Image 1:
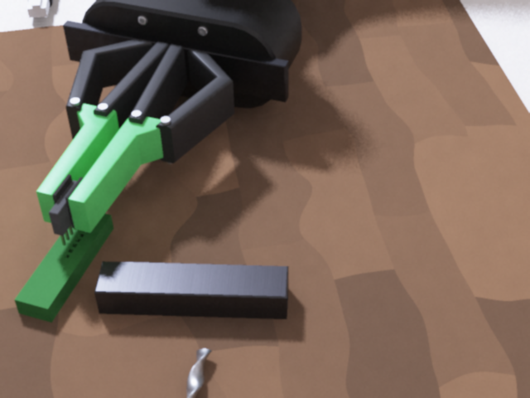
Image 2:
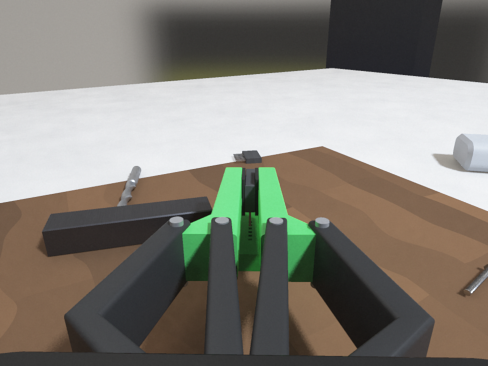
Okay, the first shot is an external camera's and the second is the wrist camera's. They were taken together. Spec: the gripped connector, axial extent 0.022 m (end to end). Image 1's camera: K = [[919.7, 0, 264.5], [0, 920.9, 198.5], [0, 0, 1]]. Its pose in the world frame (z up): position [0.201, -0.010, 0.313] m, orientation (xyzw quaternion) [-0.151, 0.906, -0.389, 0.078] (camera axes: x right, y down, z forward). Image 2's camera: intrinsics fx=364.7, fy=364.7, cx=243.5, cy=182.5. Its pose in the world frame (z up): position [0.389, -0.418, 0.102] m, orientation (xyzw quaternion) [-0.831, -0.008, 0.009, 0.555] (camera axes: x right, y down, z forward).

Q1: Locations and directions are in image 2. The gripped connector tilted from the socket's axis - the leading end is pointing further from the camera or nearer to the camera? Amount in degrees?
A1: 0 deg
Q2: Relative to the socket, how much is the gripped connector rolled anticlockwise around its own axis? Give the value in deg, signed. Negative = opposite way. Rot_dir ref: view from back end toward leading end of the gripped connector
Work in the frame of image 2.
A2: 0
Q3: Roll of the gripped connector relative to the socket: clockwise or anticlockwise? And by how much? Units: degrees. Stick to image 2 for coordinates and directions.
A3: 0 deg
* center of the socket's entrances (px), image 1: (76, 242)
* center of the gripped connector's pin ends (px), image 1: (73, 231)
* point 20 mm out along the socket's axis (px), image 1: (68, 211)
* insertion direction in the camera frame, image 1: [0.02, 0.73, 0.69]
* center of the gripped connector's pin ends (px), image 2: (250, 217)
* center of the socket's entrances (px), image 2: (250, 230)
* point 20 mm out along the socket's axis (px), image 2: (250, 194)
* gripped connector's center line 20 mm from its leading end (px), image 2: (250, 180)
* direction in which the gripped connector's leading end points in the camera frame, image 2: [0.00, 0.92, 0.38]
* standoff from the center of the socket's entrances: 7.3 mm
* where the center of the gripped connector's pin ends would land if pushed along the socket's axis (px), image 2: (250, 230)
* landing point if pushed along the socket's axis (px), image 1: (76, 242)
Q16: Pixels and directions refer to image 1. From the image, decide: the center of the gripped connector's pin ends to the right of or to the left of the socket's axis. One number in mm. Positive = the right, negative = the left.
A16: 0.0
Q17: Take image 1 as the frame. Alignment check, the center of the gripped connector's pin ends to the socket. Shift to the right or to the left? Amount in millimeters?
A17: 0.0 mm
